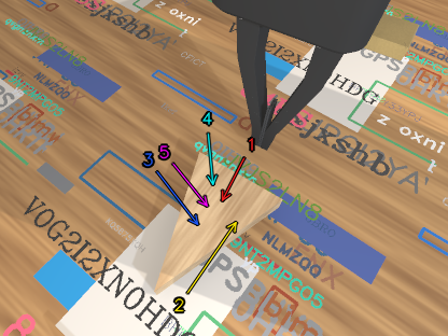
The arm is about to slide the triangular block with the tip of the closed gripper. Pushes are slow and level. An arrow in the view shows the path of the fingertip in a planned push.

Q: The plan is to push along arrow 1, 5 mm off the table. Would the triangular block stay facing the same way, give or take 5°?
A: Yes

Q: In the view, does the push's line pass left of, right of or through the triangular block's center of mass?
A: Through it

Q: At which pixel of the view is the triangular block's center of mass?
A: [214, 213]
